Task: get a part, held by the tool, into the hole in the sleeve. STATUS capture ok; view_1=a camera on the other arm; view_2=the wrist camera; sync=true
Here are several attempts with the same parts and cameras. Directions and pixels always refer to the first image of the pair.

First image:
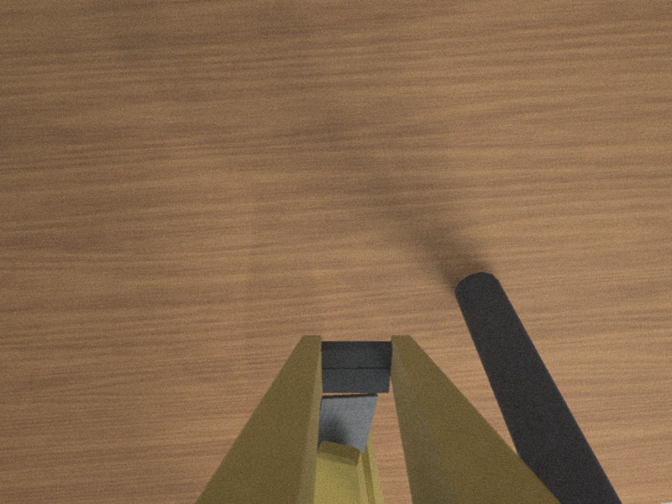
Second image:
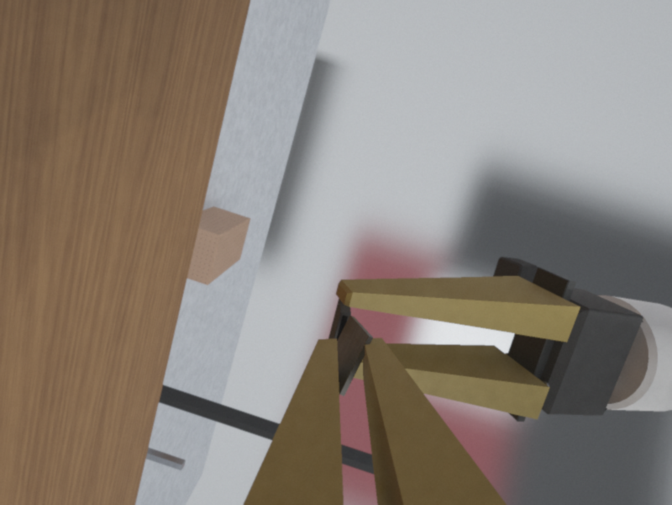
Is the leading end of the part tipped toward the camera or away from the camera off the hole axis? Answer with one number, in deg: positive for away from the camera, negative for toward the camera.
8
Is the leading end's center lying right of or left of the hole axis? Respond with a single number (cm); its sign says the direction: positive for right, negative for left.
-0.20
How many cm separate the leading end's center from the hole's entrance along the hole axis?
0.39 cm

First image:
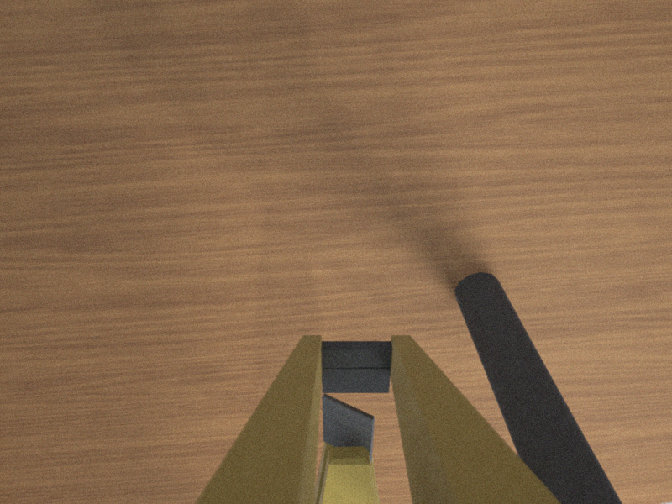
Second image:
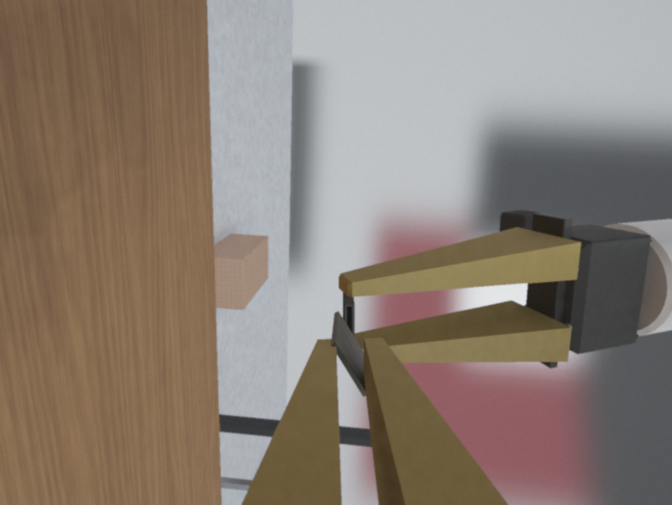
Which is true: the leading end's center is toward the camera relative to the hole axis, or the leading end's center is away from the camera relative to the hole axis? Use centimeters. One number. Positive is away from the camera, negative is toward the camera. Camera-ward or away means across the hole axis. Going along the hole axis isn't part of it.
0.00
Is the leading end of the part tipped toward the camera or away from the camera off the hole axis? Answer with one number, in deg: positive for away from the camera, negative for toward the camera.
-3
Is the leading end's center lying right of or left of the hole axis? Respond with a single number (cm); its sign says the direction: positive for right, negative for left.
-0.30
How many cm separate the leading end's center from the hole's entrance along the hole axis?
1.02 cm

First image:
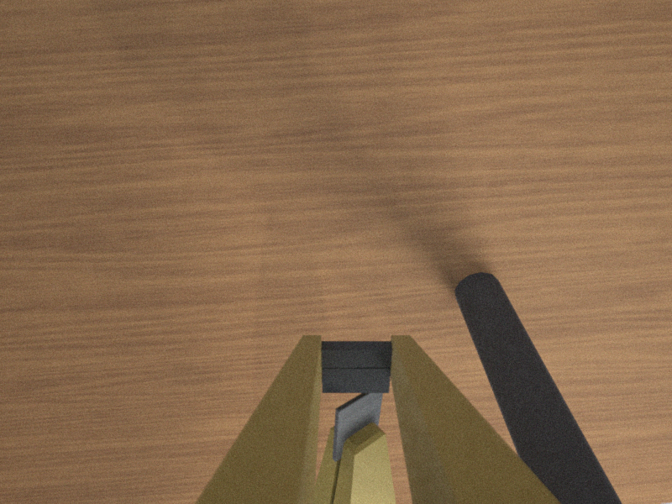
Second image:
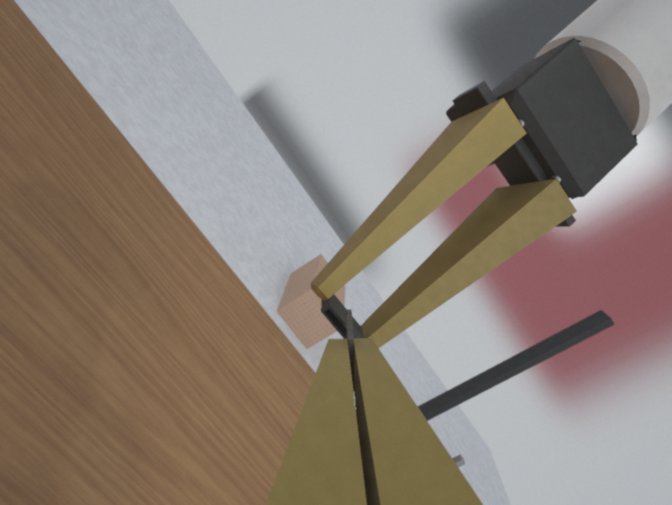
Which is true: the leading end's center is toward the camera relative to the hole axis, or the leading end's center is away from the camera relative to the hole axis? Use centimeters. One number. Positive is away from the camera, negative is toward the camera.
-0.10
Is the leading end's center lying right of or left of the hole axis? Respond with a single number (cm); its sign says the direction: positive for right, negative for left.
0.22
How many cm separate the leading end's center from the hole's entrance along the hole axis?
0.28 cm
